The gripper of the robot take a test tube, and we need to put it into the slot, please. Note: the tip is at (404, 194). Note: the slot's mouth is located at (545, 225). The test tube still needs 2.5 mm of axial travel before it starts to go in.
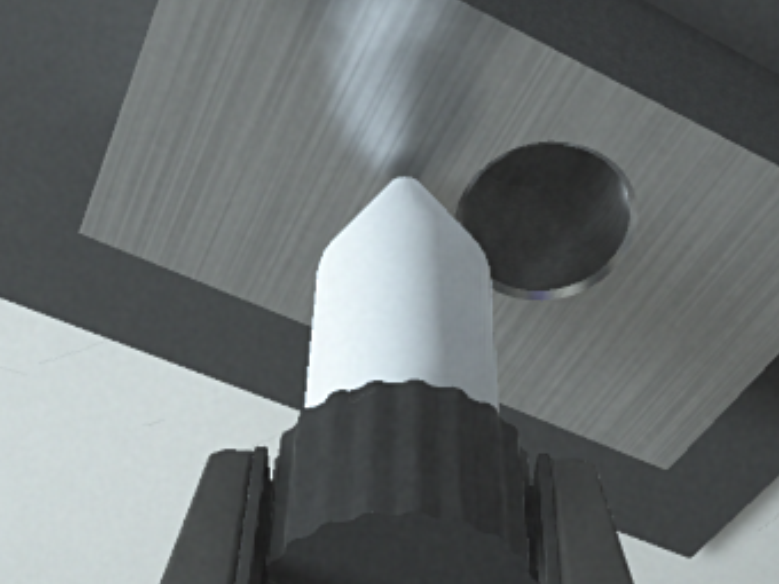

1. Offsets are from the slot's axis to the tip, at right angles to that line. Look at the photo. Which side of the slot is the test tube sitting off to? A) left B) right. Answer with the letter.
A
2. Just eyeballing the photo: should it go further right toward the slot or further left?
It should go further right.
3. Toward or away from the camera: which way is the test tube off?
Toward the camera
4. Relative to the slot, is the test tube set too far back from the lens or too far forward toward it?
Too far forward toward the lens, 6 mm.
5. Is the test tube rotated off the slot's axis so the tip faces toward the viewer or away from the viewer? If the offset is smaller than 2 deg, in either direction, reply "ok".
toward
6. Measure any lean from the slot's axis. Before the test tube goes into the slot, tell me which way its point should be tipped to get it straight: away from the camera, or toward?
Away
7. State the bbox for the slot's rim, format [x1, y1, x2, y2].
[461, 148, 630, 294]
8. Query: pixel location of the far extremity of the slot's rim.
(545, 294)
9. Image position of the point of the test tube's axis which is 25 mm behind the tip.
(402, 355)
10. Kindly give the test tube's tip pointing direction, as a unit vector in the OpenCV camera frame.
[0.02, -0.76, 0.65]
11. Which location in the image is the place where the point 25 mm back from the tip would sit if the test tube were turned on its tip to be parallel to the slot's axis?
(400, 346)
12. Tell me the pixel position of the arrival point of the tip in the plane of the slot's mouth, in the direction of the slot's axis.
(405, 181)
